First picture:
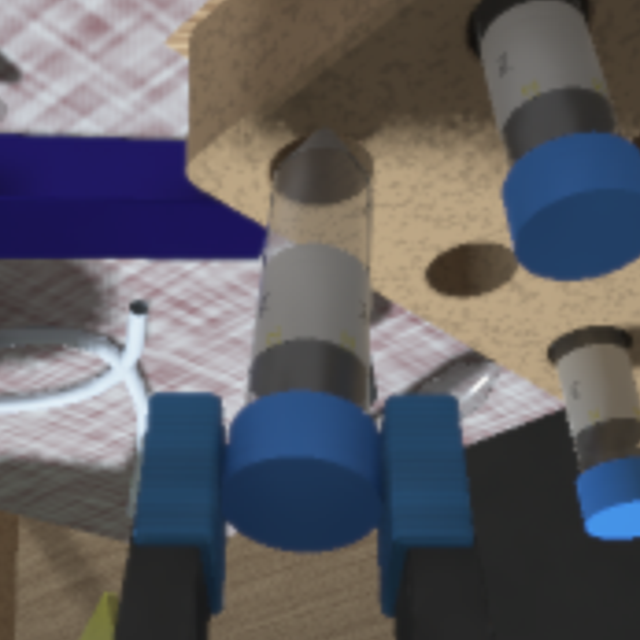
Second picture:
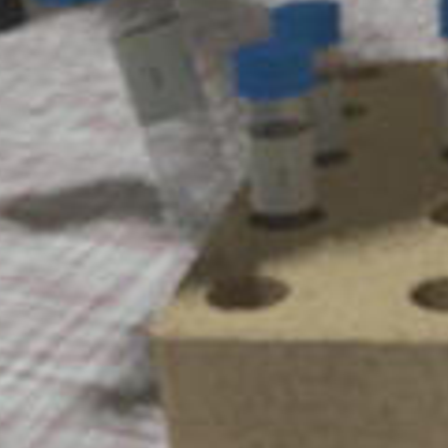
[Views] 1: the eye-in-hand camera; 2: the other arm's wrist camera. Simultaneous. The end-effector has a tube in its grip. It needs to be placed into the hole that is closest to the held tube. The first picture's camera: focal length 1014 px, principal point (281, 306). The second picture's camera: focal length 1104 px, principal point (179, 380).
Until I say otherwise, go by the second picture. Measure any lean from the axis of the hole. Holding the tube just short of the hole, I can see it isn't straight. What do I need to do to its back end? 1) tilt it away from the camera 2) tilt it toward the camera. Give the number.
2
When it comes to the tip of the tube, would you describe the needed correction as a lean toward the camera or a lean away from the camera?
Away
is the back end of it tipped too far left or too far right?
left
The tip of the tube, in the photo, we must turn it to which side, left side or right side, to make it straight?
left
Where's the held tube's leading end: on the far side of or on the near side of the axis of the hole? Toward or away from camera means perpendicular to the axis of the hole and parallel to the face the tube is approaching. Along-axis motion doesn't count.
Far side
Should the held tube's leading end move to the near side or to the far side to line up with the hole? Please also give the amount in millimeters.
Near side, 8.8 mm
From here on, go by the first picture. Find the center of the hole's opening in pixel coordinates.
(322, 173)
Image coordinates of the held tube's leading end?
(325, 137)
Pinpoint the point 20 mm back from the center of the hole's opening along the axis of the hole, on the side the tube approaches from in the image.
(330, 264)
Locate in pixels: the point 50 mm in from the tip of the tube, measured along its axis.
(310, 358)
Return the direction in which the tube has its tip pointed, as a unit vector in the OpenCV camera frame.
[0.07, -0.69, 0.72]
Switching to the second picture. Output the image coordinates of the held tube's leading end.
(224, 272)
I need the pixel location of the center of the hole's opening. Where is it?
(248, 292)
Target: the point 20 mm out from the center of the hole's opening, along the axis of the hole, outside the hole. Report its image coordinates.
(238, 203)
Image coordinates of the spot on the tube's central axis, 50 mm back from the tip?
(151, 46)
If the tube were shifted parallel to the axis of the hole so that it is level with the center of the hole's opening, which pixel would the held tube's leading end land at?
(224, 277)
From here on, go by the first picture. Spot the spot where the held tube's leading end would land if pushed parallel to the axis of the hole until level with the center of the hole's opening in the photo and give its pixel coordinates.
(324, 132)
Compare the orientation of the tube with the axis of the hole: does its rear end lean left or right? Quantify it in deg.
Left, 5 degrees
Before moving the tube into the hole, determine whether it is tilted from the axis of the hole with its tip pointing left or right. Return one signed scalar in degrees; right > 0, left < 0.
5
